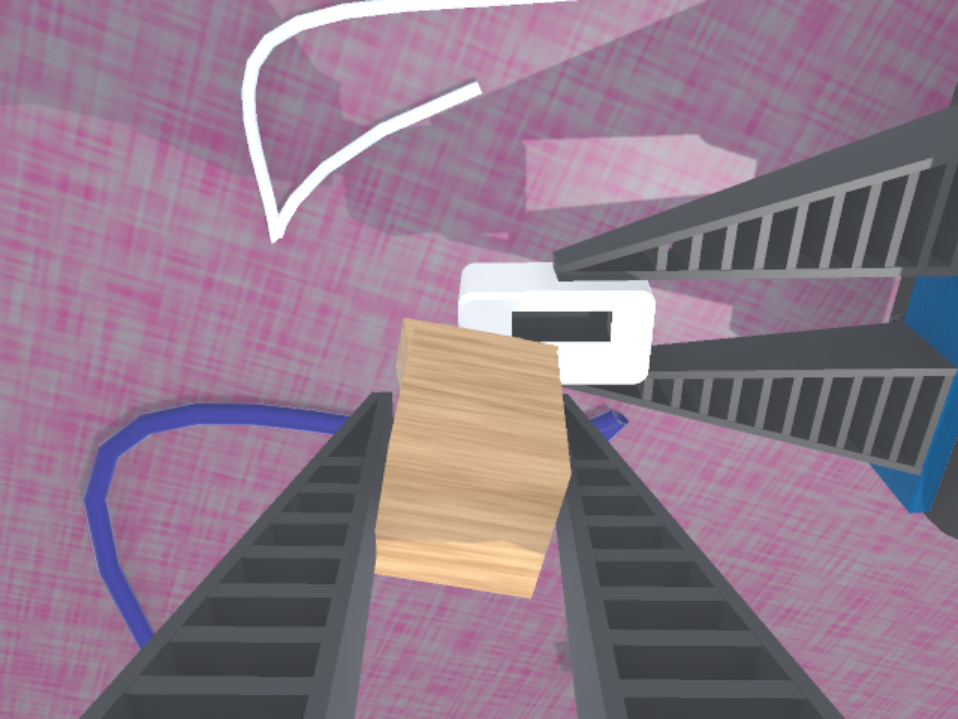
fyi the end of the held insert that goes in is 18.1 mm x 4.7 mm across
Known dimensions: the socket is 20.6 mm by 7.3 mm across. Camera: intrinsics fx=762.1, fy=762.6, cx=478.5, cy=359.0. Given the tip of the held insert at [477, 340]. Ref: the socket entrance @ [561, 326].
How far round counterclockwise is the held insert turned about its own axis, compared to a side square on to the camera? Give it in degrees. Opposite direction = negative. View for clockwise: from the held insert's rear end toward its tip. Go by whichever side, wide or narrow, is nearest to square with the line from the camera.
-7

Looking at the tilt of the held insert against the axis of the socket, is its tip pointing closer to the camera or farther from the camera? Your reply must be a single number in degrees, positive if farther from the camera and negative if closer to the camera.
0

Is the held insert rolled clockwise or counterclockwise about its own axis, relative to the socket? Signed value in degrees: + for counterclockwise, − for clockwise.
-12

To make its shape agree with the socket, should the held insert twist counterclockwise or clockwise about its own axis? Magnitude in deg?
Counterclockwise, 12°

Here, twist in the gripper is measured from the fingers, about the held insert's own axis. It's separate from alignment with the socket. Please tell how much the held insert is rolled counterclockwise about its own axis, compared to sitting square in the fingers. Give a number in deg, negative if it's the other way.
-10

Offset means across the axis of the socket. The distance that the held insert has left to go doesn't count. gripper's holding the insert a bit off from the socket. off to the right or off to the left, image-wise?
to the left

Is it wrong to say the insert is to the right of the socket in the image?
Yes

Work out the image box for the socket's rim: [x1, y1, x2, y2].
[511, 311, 612, 342]

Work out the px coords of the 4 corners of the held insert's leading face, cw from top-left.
[437, 323], [521, 338], [516, 357], [434, 342]

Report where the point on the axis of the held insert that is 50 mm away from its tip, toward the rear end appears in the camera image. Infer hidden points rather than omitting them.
[466, 506]

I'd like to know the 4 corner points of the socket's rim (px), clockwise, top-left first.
[511, 311], [612, 311], [610, 342], [511, 342]

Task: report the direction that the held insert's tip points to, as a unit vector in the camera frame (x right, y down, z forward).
[0.03, -0.51, 0.86]

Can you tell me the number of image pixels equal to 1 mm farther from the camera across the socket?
4.3

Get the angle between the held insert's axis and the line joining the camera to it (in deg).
29°

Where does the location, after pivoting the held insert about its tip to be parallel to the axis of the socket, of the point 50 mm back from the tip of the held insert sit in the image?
[466, 506]

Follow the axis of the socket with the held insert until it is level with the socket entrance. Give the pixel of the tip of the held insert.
[478, 329]

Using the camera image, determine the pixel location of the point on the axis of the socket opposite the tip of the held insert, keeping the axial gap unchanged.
[562, 337]
